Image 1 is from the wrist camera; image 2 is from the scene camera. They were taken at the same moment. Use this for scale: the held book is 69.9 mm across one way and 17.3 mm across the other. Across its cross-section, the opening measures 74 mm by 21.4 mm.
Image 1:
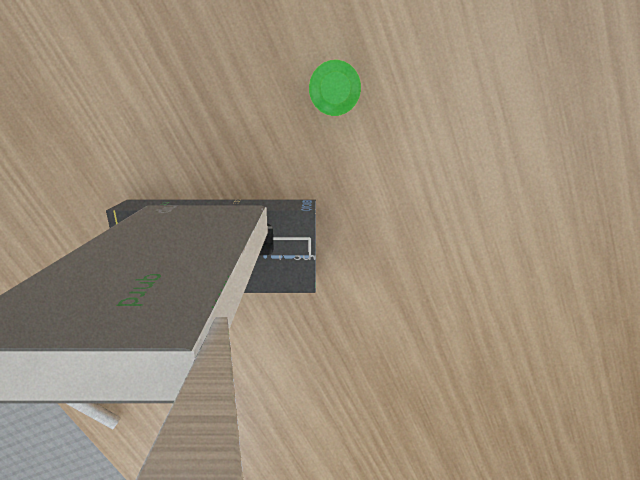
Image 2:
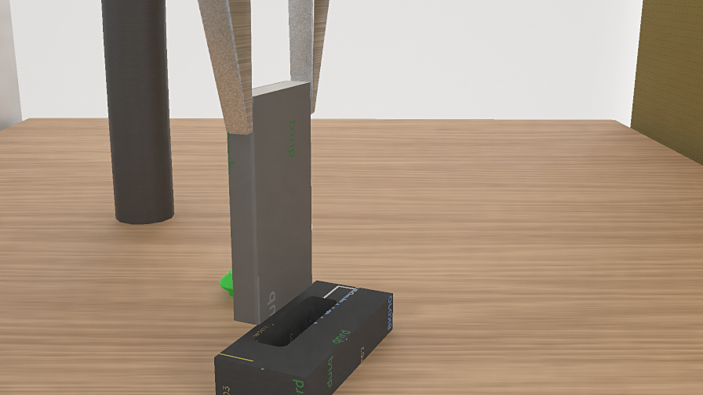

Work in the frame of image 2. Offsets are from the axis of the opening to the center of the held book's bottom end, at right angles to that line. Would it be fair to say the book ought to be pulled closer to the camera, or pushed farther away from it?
pulled
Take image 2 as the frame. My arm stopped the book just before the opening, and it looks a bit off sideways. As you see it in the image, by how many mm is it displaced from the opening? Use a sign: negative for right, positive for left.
+13.5 mm
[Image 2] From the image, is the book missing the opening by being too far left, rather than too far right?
Yes
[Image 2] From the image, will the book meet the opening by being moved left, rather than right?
No
